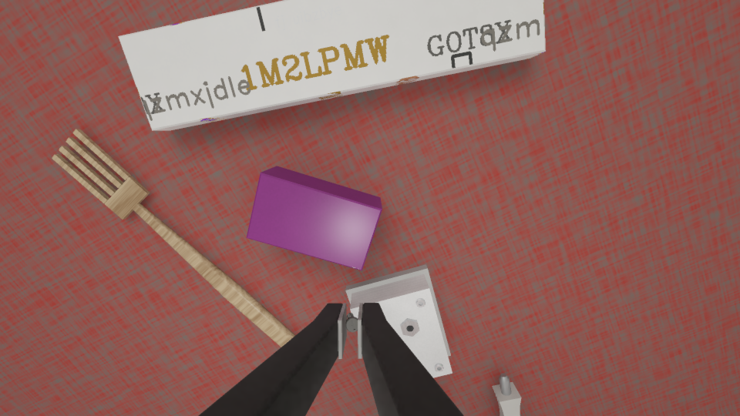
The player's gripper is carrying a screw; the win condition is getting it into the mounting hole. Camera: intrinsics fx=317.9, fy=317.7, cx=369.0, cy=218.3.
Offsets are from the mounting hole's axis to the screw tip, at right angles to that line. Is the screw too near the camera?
Yes
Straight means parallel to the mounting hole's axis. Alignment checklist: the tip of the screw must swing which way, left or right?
right
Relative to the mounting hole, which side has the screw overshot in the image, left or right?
Left
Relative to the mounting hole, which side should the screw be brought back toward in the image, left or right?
Right
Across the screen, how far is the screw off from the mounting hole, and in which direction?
26.4 mm to the left
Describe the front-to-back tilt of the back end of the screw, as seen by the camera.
Leaning toward the camera
